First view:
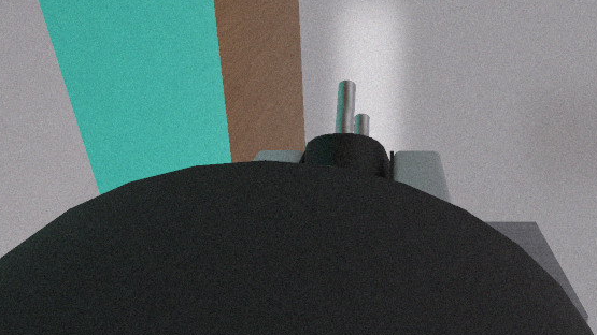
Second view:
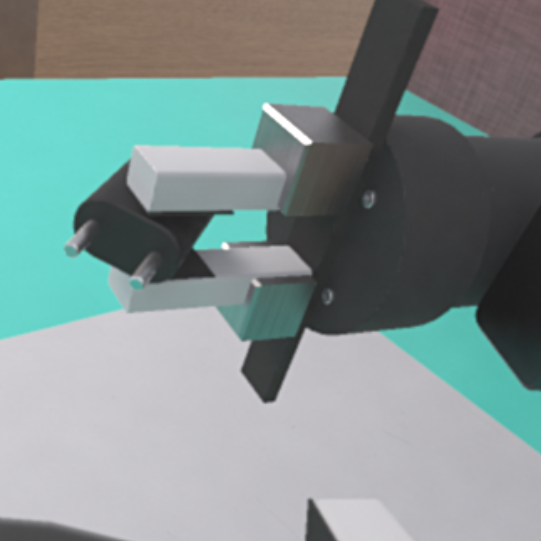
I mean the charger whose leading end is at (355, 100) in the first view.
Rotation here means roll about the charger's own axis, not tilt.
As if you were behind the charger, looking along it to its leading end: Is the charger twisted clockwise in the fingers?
no

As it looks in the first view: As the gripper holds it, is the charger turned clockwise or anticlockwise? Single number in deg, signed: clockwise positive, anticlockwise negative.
-8

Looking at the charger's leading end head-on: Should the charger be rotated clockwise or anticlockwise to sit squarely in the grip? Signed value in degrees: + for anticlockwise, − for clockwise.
8

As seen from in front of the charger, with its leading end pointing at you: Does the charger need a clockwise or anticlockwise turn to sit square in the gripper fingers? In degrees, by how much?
anticlockwise, 8°

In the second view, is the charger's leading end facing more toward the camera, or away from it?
toward

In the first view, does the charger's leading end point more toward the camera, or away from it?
away
